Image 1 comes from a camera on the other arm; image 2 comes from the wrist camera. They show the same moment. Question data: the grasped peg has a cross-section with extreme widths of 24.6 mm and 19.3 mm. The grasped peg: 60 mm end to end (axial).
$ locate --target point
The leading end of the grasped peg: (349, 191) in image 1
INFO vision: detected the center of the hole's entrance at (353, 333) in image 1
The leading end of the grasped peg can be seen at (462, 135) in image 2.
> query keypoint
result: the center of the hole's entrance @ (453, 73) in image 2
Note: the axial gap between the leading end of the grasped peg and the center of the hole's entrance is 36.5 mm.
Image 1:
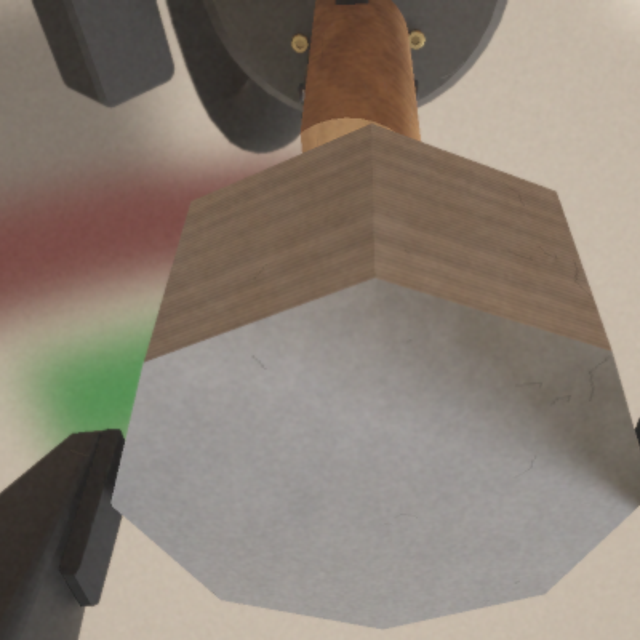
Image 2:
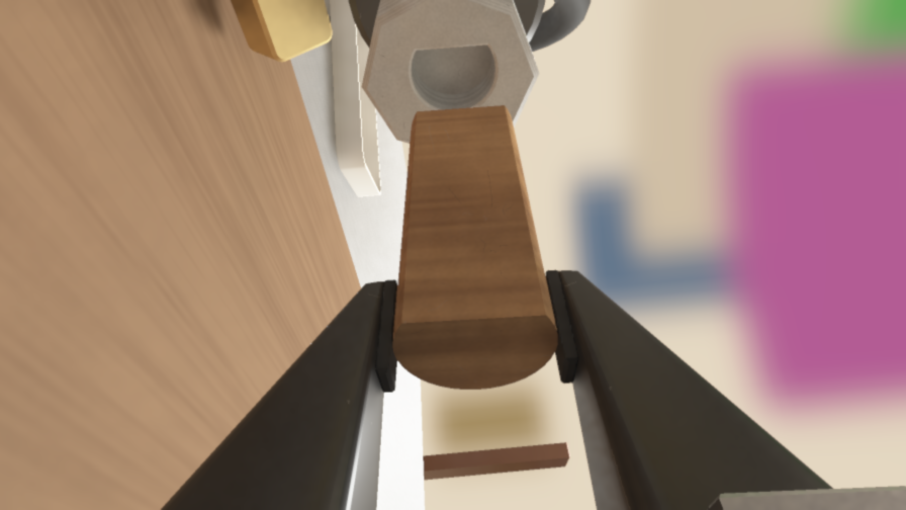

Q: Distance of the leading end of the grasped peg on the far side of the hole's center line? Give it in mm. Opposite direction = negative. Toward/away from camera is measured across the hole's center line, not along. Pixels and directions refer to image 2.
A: -1.0
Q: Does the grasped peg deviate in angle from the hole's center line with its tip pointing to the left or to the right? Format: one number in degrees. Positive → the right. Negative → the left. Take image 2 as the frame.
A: 0
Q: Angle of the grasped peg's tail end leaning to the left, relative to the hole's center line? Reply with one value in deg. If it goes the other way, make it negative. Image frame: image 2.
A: 0
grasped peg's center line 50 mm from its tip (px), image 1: (351, 65)
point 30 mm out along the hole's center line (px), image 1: (354, 206)
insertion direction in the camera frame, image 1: [0.00, 0.72, -0.70]
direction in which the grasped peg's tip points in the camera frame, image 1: [0.00, 0.72, -0.69]
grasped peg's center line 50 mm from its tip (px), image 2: (472, 295)
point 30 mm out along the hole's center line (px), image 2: (456, 125)
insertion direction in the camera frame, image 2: [-0.02, -0.71, 0.71]
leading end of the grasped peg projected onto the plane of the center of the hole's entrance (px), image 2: (457, 69)
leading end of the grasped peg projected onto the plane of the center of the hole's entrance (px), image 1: (346, 342)
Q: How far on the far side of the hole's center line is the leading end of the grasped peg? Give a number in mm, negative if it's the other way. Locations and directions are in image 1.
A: 1.4
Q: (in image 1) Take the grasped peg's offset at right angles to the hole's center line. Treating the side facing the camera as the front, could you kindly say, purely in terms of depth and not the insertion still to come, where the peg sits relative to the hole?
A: Behind it
